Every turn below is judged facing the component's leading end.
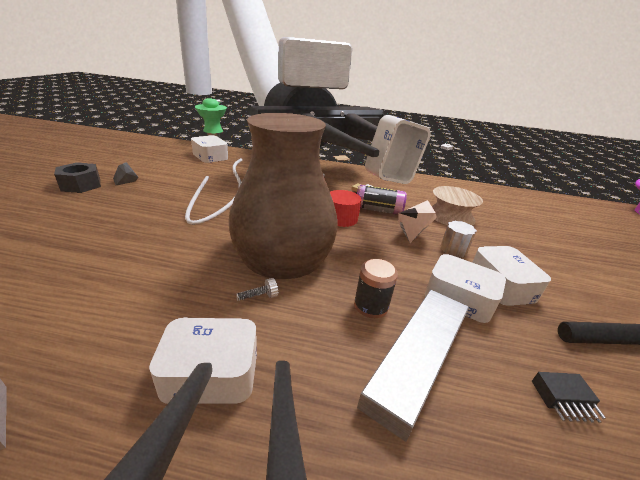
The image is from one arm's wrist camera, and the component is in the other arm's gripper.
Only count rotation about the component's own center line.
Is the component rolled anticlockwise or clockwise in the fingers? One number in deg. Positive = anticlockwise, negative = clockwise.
-13.9
